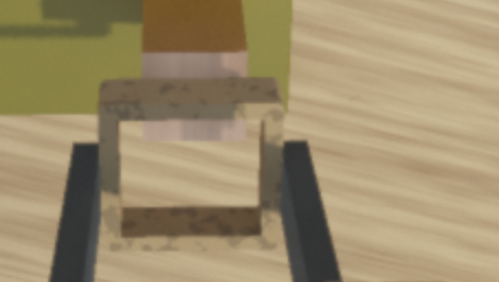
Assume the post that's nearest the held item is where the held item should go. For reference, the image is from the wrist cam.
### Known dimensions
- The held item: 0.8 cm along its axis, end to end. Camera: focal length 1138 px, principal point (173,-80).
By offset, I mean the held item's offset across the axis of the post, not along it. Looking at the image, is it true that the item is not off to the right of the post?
Yes

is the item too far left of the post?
yes
